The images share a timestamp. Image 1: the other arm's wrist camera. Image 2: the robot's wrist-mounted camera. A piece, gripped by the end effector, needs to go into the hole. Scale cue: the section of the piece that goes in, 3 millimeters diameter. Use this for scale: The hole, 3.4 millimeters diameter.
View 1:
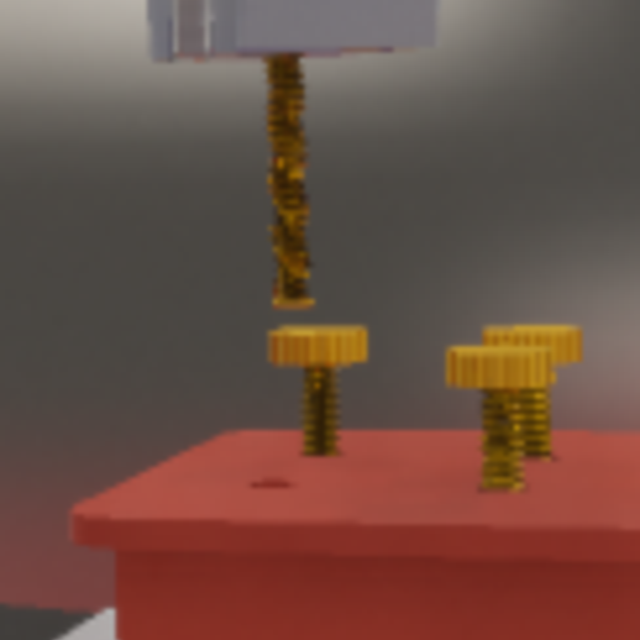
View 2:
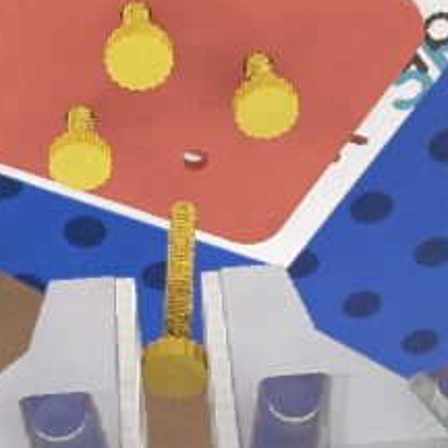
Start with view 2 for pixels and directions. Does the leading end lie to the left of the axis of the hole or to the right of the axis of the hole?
Left

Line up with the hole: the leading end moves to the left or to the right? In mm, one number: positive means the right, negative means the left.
+2

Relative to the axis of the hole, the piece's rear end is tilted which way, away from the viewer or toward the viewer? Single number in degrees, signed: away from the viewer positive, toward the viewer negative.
-1

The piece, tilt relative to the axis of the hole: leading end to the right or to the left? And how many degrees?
Right, 6°

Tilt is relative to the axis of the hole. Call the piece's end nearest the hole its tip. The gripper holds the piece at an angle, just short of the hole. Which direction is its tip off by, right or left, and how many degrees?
Right, 6 degrees

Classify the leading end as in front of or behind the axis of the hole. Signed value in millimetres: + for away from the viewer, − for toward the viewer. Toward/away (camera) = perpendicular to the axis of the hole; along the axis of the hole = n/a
-3

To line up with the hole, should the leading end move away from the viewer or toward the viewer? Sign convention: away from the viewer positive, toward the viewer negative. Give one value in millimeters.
+3
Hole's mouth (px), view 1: (272, 484)
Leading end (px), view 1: (293, 306)
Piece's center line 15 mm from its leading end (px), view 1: (285, 92)
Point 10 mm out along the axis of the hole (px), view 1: (268, 339)
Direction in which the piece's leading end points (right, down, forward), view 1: [0.03, 1.00, -0.06]
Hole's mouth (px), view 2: (195, 160)
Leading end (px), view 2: (183, 210)
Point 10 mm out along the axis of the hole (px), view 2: (201, 213)
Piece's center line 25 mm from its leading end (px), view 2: (175, 372)
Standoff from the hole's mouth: 12 mm
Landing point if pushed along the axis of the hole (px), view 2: (176, 145)
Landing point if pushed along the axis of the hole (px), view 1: (297, 478)
